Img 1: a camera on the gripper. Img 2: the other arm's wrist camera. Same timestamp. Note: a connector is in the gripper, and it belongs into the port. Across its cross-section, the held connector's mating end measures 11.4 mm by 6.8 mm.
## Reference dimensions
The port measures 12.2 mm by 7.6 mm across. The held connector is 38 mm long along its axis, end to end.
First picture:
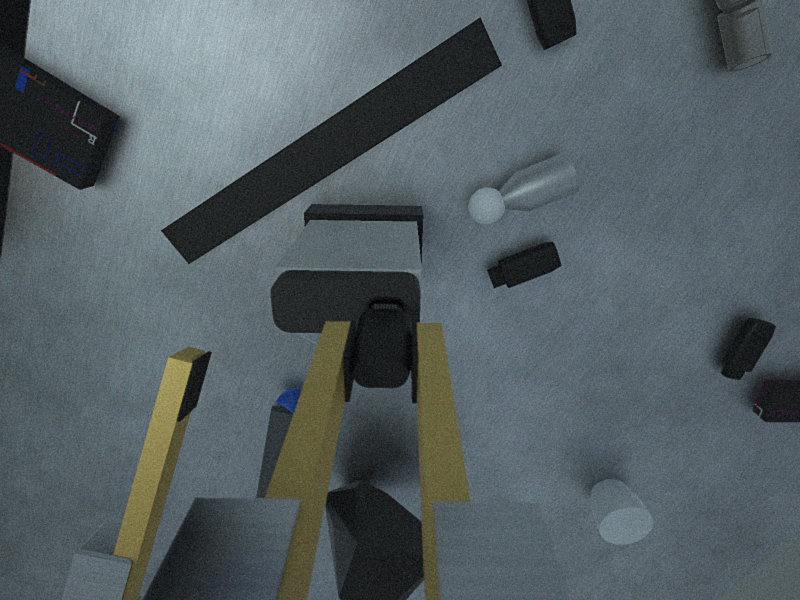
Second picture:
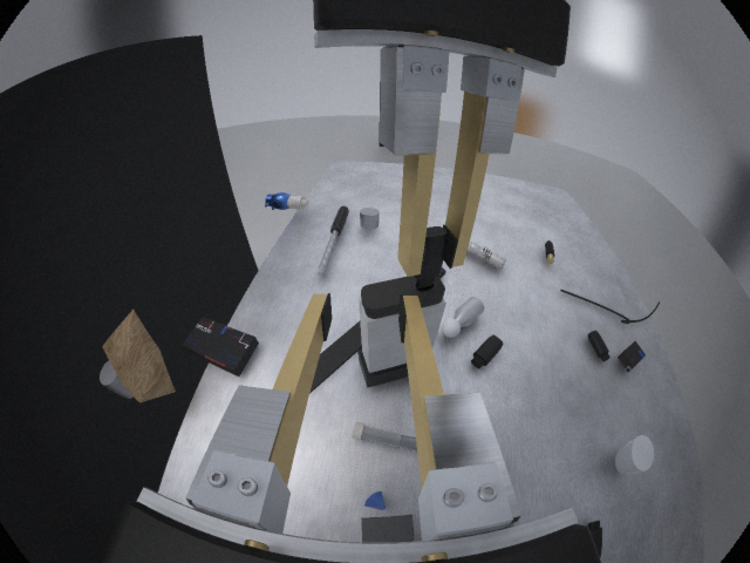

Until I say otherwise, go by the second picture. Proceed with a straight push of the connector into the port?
Yes. It's lined up and straight, so push it straight in.
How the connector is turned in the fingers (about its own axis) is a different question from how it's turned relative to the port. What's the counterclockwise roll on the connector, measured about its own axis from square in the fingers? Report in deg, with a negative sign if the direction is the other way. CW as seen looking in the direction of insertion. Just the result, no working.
0.0
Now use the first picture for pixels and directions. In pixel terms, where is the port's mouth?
(386, 309)
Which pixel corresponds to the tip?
(385, 312)
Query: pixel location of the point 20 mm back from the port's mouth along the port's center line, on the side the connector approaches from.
(383, 337)
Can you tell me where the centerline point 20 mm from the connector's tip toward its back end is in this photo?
(383, 341)
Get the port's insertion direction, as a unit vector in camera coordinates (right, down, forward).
[0.01, -0.41, 0.91]
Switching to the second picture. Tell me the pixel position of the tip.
(425, 281)
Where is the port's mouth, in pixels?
(424, 285)
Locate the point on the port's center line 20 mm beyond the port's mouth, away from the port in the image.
(429, 260)
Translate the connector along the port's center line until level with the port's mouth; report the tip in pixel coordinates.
(424, 285)
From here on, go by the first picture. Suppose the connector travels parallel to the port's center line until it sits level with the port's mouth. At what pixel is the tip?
(386, 309)
